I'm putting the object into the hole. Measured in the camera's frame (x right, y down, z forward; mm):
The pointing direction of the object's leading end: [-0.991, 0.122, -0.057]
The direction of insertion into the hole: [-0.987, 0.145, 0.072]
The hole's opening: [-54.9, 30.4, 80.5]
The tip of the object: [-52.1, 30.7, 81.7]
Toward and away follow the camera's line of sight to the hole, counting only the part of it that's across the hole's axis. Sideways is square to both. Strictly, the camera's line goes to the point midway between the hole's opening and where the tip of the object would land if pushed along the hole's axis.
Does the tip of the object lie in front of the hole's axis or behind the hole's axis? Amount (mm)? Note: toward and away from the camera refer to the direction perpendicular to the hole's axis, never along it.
Behind, 1.5 mm

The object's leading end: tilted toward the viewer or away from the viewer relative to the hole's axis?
Toward

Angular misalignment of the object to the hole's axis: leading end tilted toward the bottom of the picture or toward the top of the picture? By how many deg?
Down, 1°
